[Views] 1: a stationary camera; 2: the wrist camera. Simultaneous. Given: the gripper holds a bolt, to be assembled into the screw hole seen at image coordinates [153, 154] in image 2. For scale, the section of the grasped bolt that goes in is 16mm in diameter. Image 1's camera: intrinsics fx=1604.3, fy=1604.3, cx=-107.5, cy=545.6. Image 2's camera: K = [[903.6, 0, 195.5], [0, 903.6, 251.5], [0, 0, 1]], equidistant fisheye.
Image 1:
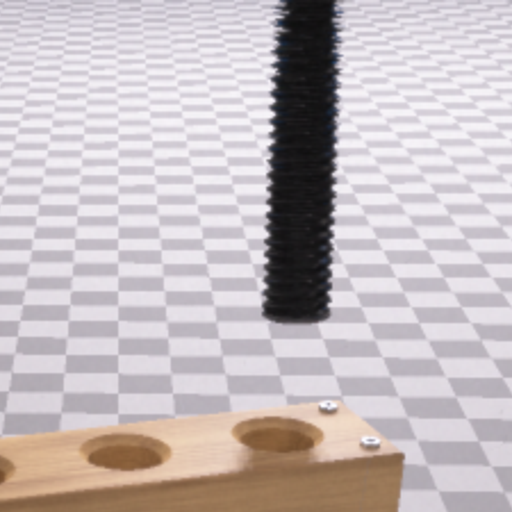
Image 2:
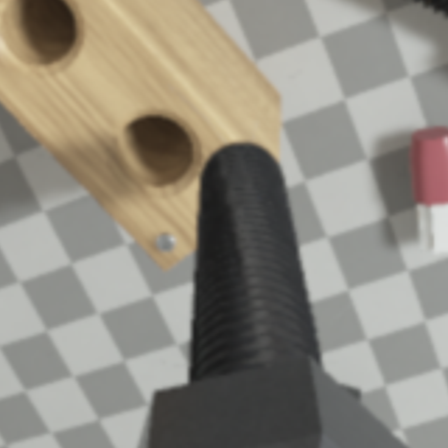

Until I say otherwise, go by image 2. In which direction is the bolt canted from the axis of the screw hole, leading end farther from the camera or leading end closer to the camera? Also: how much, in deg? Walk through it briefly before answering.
If it were straight, the bolt would be seen about 23° from end-on
It's seen about 19° from end-on
Its back end leans 23 - 19 = 4° closer to the camera, so its leading end points farther from the camera
Final answer: 4° farther
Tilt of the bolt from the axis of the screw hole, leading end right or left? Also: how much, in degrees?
3° left
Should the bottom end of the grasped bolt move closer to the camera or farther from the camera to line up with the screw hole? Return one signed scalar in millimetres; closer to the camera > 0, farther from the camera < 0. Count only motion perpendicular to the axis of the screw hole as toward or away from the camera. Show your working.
Image 2: leading end at (241, 180), screw hole at (153, 154)
Image 1: leading end at (296, 316), screw hole at (277, 434)
Let g be the gap along the axis, d the offset away from image 2's camera, and s the offset to the right in image 2
s ≈ 17.9 mm
In image 2 it looks -1.6 mm out along the axis: 0.38 g + 0.92 d - 0.11 s = -1.6
In image 1 it looks 26.9 mm out along the axis: 0.92 g - 0.2 d + 0.33 s = 26.9
Solving: g = 21.0 mm, d = -8.3 mm
Final answer: -8.3
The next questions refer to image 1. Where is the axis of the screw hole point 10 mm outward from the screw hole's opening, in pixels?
(280, 392)
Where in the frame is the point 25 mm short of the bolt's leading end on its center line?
(300, 206)
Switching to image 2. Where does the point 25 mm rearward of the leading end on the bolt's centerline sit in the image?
(245, 231)
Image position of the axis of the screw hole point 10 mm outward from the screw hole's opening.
(146, 172)
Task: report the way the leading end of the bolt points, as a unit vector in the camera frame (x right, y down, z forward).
[0.02, -0.40, 0.92]
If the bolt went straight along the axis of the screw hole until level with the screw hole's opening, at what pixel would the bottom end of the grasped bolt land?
(247, 141)
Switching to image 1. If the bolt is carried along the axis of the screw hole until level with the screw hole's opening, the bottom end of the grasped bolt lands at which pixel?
(289, 402)
